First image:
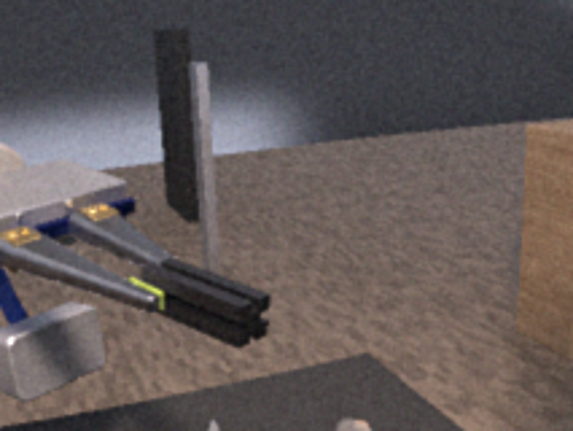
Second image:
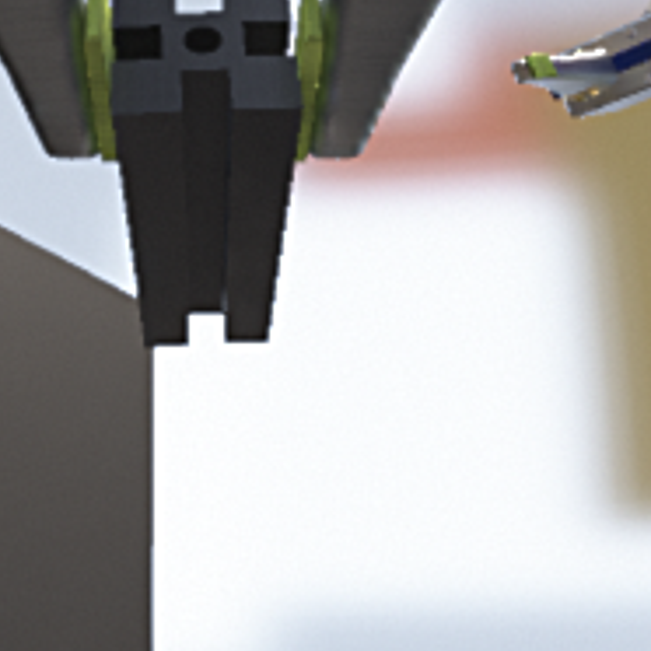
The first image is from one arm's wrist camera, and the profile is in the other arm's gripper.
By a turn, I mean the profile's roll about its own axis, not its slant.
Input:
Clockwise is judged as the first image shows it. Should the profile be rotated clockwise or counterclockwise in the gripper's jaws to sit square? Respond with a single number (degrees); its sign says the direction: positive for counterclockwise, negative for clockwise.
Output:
3
